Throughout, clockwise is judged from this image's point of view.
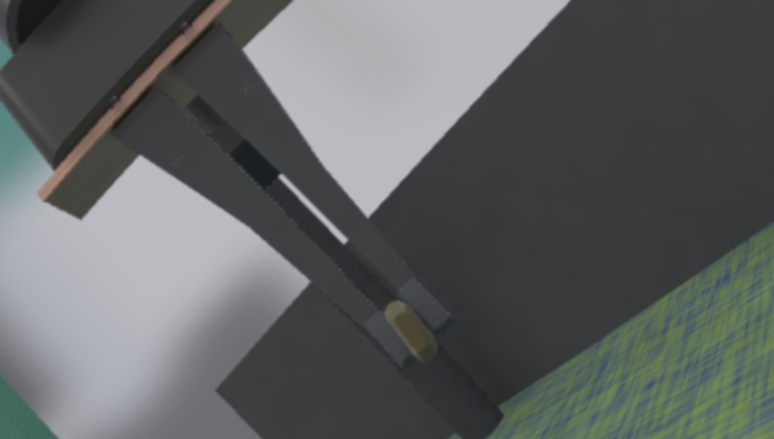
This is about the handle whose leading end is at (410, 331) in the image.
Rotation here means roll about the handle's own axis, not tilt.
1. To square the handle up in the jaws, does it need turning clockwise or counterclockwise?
counterclockwise

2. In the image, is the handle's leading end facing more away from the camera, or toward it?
toward

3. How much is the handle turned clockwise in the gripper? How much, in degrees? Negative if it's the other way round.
7
